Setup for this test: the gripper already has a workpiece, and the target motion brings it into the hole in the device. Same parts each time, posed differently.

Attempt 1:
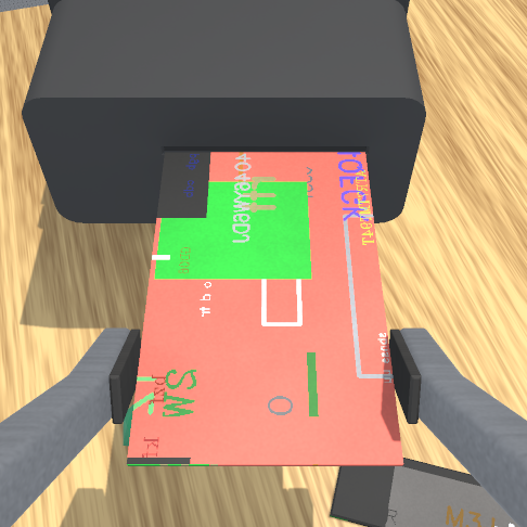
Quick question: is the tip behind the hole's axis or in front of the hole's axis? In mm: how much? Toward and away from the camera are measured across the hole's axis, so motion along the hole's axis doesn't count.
0 mm

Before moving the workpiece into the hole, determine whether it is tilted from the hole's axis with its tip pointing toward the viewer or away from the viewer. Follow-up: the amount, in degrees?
0°

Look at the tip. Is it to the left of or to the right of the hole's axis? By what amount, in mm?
0 mm

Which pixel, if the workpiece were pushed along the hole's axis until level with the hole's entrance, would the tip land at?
(265, 150)

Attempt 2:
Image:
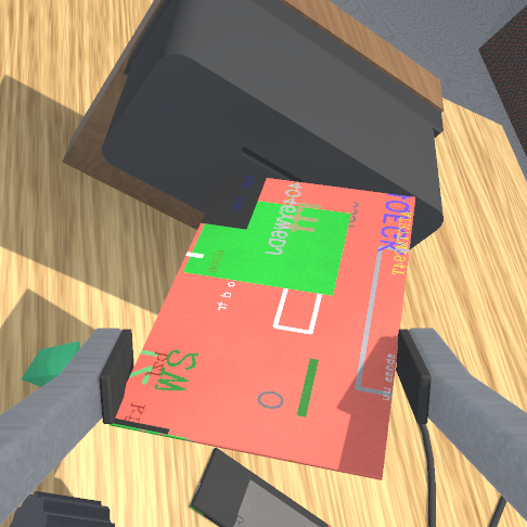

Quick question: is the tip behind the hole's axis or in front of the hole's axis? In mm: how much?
in front, 18 mm

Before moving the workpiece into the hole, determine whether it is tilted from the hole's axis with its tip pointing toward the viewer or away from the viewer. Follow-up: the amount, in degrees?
away, 6°

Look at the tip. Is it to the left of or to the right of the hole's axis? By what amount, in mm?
right, 1 mm

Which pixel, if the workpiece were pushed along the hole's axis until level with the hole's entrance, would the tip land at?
(319, 147)

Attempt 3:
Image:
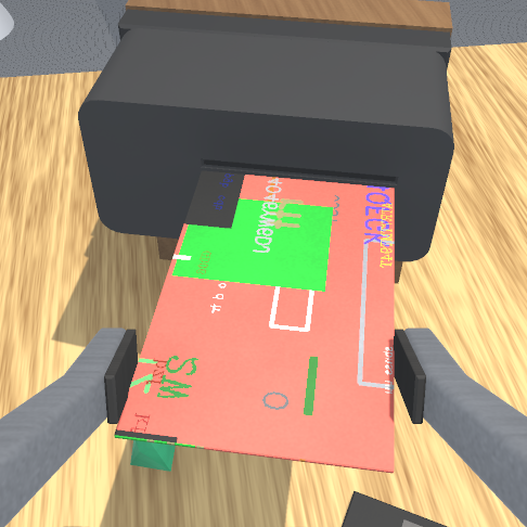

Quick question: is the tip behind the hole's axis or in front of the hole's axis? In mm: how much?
0 mm

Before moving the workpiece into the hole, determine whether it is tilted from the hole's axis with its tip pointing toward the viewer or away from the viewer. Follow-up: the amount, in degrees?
0°

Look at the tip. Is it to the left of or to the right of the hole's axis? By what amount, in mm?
0 mm

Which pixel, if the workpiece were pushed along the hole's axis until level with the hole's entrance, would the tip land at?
(298, 171)

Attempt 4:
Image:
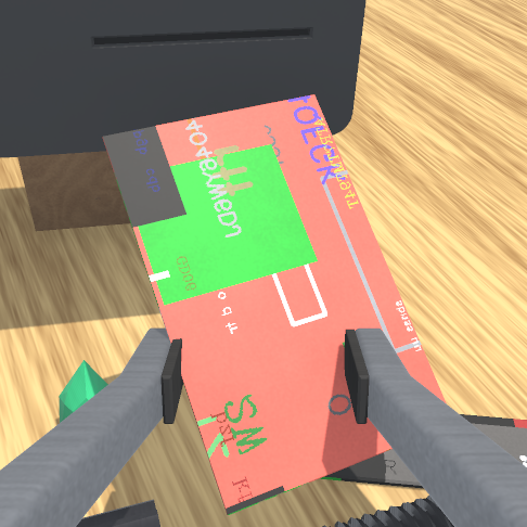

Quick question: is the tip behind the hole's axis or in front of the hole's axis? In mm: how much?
behind, 10 mm

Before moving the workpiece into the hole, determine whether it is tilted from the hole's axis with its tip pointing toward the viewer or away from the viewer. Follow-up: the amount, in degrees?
toward, 34°

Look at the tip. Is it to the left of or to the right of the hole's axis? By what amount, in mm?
left, 2 mm

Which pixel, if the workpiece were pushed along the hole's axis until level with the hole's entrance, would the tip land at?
(204, 76)

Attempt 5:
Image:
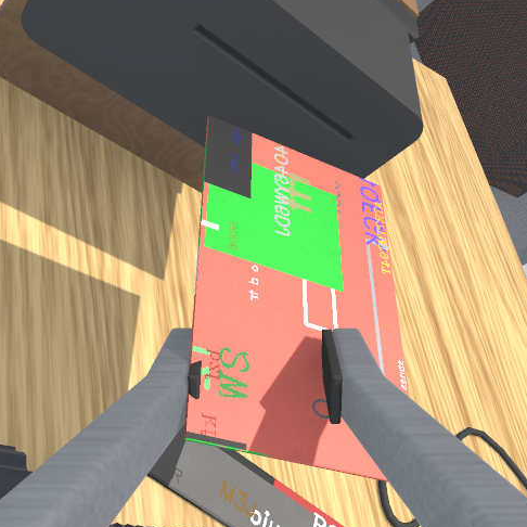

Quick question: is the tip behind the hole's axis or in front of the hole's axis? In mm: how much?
behind, 12 mm

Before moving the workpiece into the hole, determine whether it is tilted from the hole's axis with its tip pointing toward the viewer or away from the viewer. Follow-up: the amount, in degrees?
toward, 2°

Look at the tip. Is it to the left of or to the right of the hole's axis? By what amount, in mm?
right, 5 mm

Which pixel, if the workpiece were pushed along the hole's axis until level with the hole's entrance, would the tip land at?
(298, 122)

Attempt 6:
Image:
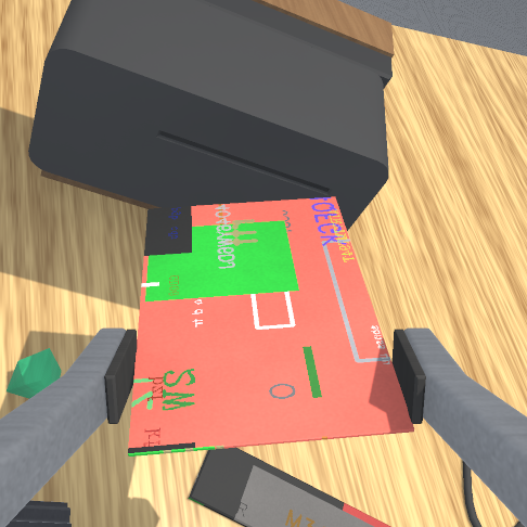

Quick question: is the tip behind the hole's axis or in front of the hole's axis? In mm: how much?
0 mm

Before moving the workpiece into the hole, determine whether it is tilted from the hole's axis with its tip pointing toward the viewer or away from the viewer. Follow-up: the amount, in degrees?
away, 16°

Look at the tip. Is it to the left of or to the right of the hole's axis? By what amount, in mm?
0 mm

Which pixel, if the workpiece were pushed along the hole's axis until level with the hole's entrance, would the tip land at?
(247, 164)

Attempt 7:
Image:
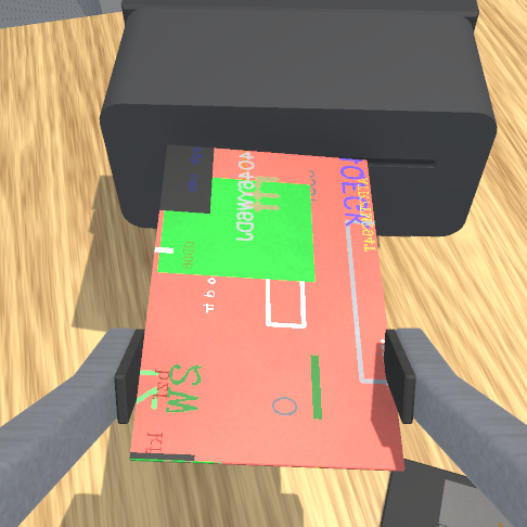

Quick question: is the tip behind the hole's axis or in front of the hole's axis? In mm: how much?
in front, 4 mm

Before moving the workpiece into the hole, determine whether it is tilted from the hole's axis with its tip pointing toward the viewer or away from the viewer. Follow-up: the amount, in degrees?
toward, 1°

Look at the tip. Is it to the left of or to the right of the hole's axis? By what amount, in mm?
left, 18 mm

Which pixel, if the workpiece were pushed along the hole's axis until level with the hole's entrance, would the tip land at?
(268, 149)

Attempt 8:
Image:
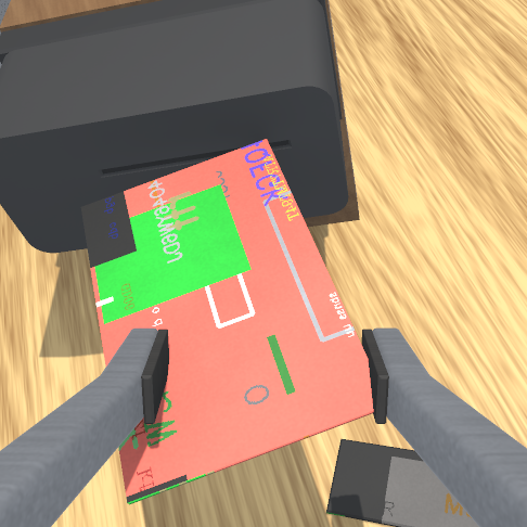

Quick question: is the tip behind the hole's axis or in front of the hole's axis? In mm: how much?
in front, 1 mm

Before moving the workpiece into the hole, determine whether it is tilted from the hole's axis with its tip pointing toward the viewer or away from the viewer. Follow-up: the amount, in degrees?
away, 6°

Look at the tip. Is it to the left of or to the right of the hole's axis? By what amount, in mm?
left, 5 mm

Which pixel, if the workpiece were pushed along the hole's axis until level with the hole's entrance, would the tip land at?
(176, 154)
